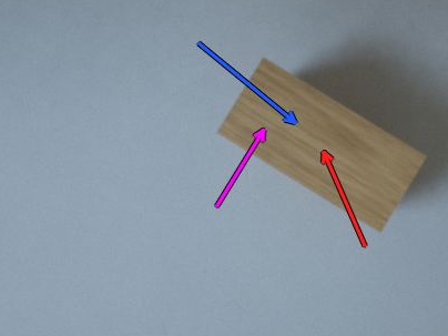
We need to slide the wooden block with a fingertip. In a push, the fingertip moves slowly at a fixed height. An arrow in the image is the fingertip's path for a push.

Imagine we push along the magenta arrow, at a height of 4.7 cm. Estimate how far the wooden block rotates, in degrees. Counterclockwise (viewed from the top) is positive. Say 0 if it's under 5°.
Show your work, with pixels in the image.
The push goes from [217, 205] to [263, 130].
In the image, it goes mostly up.
The center of mass is at [321, 146].
The push's line passes left of the center of mass.
Pushing up, left of the center of mass, turns it clockwise.
Answer: -21
